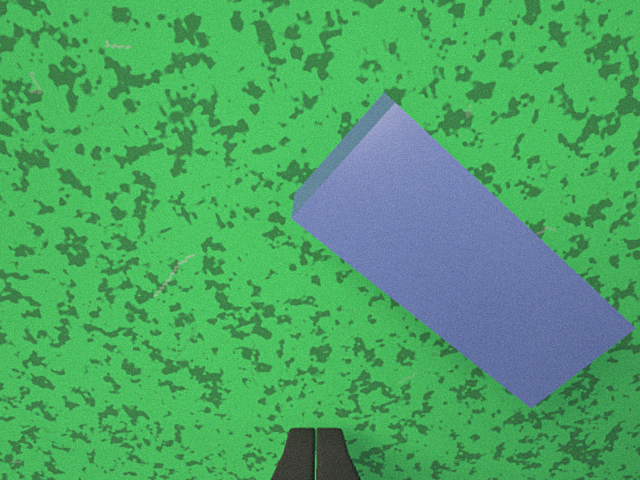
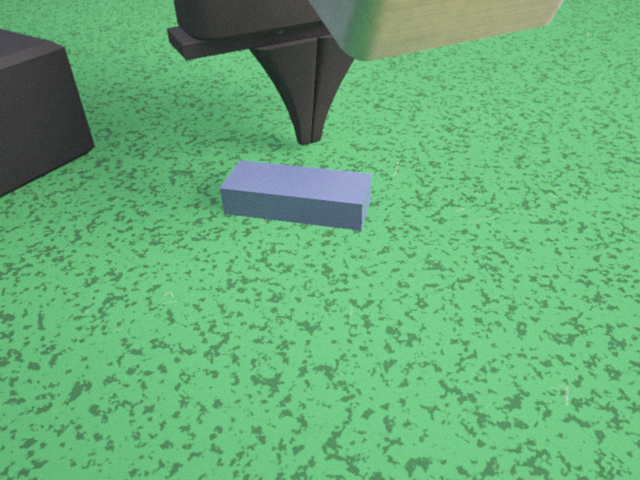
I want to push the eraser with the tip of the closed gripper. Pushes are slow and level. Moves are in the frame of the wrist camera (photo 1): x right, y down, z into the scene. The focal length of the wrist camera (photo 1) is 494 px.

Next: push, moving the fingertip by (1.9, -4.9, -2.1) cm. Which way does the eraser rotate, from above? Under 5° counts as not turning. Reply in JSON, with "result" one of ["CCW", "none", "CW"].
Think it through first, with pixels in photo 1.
The push goes from (315, 434) to (435, 171).
In photo 1, it goes mostly up.
The center of mass is at (461, 259). Projected to the push's height, it's at (459, 255).
The push's line passes left of the center of mass.
Pushing up, left of the center of mass, turns it clockwise.
Answer: {"result": "CW"}
